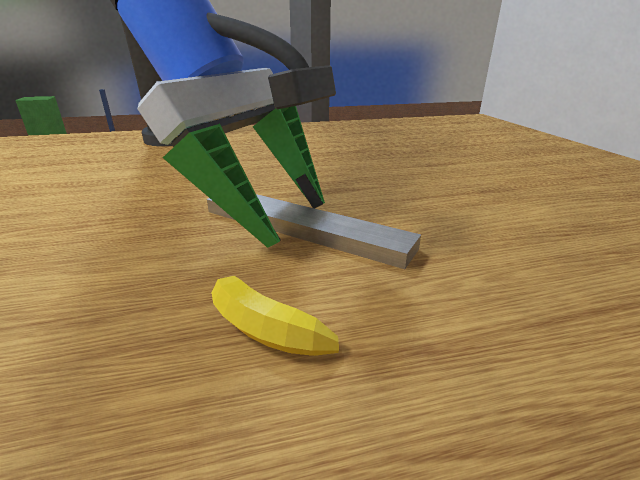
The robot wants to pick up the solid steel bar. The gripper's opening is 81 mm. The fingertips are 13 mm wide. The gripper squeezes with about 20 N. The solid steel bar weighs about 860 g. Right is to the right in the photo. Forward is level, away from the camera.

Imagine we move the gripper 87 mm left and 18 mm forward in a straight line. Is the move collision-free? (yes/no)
no
